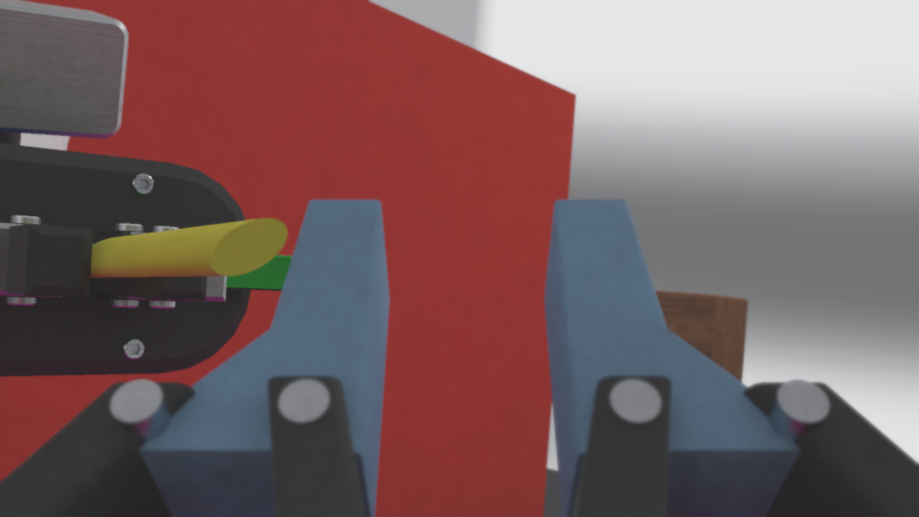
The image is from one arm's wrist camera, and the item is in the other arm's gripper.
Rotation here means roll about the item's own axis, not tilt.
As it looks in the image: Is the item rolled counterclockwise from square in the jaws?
yes
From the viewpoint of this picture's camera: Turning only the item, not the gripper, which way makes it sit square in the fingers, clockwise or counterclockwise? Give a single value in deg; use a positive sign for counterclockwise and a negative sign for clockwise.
-30
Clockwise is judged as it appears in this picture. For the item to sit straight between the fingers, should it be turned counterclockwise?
no
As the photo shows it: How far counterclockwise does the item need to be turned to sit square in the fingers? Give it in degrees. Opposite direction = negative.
-30
